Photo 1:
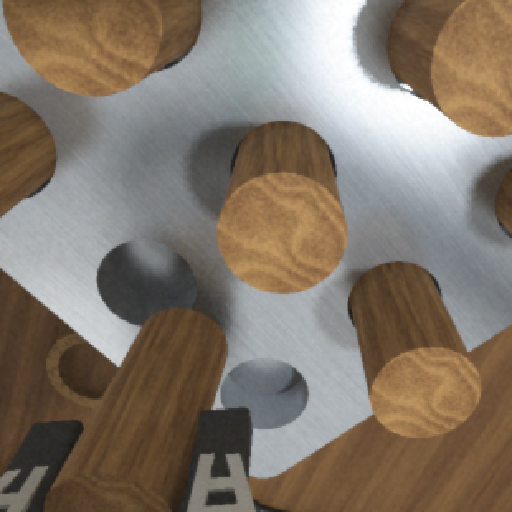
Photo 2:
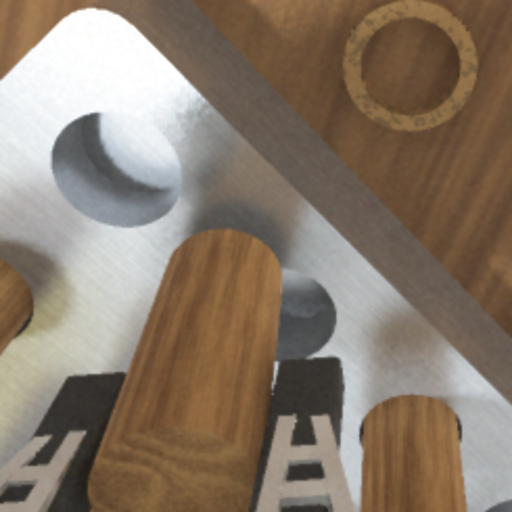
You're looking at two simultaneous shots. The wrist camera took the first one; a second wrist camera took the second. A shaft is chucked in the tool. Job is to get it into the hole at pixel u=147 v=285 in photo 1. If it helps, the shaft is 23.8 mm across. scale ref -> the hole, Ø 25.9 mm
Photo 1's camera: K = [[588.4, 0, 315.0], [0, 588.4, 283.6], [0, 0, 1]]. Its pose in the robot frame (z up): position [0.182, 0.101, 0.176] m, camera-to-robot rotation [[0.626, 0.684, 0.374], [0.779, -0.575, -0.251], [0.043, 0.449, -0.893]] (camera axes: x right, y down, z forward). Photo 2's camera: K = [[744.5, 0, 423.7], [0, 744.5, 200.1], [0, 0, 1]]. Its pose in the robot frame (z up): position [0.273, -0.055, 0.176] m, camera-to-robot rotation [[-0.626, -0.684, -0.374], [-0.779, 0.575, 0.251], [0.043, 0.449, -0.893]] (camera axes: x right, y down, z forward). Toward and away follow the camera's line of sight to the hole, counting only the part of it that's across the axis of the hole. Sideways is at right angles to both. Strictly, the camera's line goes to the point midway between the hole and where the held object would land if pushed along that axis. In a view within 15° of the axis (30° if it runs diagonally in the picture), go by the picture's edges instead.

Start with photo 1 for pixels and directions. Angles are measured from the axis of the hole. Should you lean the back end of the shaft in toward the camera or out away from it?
toward
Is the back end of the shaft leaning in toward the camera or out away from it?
away
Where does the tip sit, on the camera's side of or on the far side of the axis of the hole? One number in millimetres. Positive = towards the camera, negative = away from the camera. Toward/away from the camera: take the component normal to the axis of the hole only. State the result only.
-10
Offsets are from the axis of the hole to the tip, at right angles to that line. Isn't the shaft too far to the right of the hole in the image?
Yes
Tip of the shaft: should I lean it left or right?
Left.
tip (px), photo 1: [183, 346]
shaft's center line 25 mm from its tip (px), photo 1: [157, 407]
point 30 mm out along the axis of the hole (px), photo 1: [117, 347]
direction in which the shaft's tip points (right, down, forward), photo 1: [0.03, -0.46, 0.89]
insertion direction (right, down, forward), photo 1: [-0.04, -0.45, 0.89]
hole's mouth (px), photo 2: [279, 316]
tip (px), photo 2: [224, 279]
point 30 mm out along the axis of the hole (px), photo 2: [258, 409]
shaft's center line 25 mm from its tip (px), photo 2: [208, 353]
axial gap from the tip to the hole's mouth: 7 mm
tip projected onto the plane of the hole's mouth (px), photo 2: [231, 261]
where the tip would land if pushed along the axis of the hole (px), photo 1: [187, 332]
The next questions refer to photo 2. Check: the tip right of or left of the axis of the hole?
left
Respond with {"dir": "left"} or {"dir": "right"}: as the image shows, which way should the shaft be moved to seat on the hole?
{"dir": "right"}
